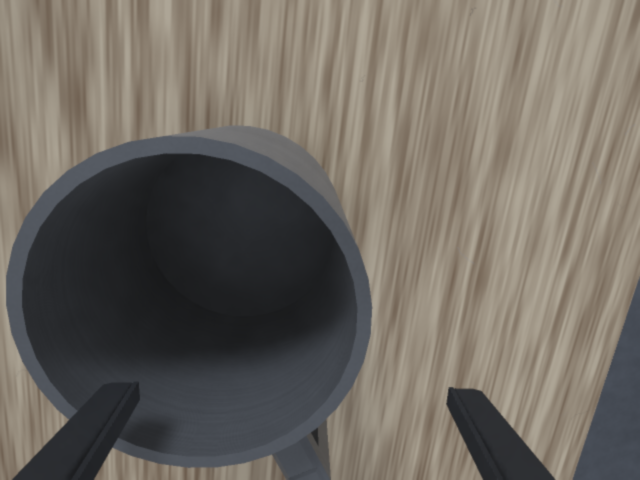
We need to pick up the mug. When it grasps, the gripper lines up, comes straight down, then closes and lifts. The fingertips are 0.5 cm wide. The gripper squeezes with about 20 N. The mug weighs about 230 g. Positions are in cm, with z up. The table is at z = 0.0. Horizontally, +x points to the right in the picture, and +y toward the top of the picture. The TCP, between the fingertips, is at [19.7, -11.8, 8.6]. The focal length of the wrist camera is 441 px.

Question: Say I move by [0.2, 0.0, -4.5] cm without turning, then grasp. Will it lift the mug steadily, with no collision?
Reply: Yes.

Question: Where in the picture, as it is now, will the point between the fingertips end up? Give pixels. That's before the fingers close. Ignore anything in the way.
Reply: [305, 313]

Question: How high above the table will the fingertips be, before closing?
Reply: 4.1 cm

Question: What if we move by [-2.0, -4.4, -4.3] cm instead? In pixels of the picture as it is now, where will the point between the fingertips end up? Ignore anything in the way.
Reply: [245, 428]

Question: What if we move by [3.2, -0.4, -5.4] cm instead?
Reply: [384, 311]

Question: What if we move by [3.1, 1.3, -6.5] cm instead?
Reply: [380, 257]

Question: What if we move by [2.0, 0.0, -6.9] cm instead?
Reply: [348, 287]

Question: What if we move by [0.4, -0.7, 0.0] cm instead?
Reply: [311, 416]
